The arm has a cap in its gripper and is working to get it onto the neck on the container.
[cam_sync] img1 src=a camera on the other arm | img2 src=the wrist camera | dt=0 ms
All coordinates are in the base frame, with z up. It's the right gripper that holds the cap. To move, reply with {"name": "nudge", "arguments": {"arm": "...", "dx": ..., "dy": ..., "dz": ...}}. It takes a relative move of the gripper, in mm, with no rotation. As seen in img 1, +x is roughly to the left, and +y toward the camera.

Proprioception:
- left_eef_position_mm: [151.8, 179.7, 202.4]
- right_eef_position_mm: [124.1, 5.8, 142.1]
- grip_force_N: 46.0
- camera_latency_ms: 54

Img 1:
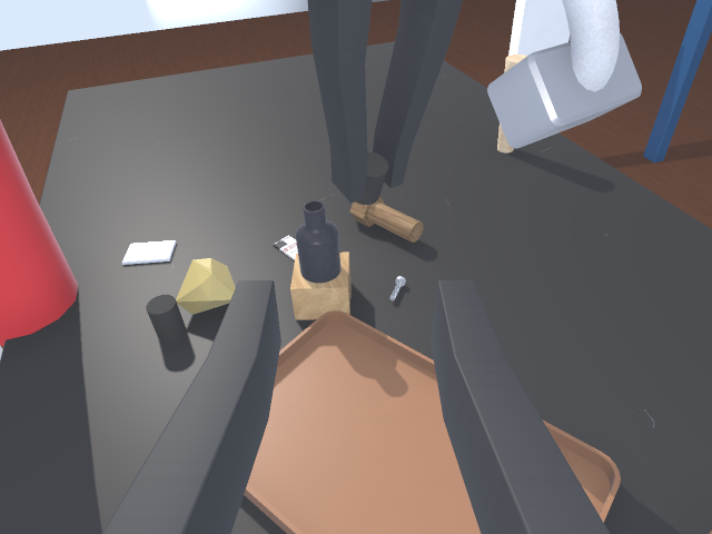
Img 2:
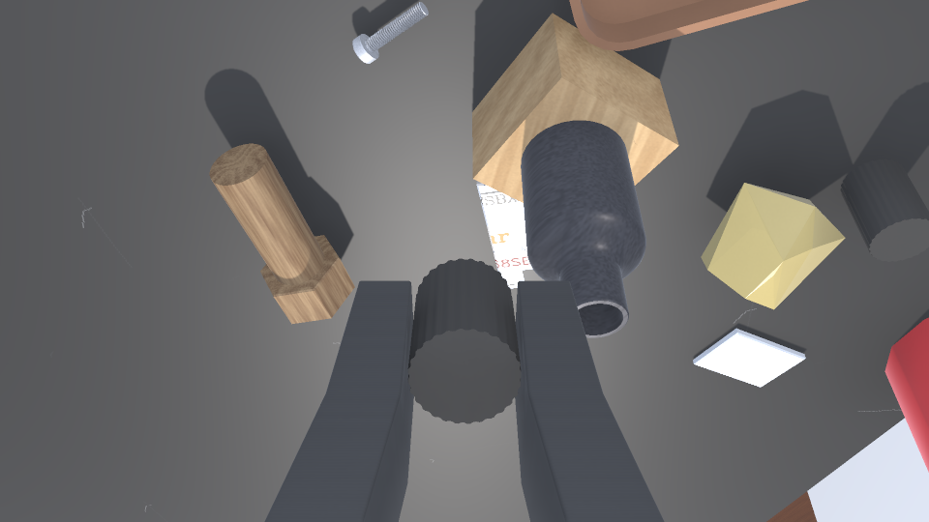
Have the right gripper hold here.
{"name": "nudge", "arguments": {"arm": "right", "dx": 0.0, "dy": 0.0, "dz": 0.0}}
